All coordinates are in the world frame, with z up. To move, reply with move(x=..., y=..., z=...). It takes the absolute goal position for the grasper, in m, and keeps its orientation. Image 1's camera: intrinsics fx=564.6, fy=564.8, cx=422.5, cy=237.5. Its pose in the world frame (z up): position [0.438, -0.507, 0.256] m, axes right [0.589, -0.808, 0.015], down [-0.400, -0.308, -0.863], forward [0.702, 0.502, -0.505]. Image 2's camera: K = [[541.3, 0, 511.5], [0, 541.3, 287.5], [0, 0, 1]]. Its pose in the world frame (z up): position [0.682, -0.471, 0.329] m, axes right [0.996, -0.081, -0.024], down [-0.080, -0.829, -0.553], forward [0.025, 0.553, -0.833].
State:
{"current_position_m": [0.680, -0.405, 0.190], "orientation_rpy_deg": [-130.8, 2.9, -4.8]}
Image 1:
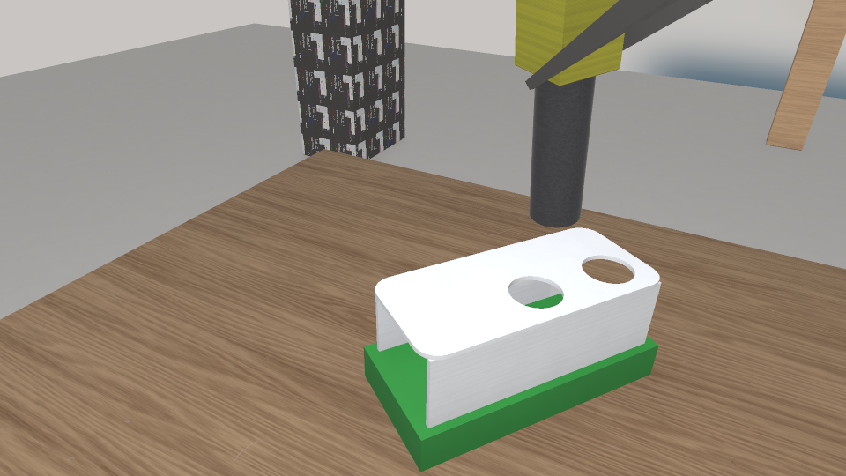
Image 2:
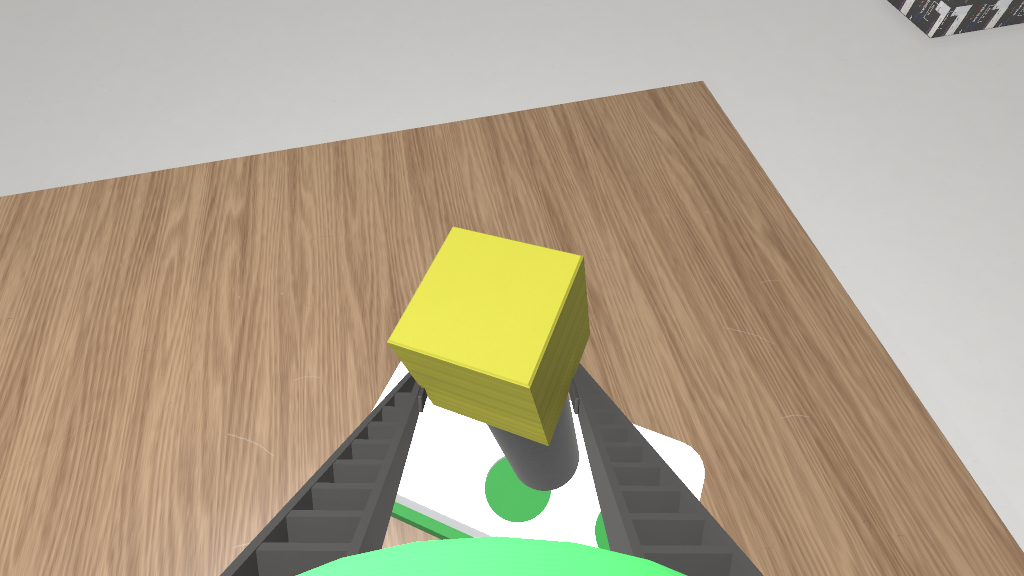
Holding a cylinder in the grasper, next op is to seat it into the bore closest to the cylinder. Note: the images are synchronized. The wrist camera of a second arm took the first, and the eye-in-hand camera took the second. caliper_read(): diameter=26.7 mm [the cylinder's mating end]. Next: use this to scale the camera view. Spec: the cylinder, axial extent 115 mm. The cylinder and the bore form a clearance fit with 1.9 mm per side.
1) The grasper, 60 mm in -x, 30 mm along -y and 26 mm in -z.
move(x=0.620, y=-0.435, z=0.164)
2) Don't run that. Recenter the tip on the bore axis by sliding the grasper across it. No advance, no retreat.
move(x=0.669, y=-0.405, z=0.190)
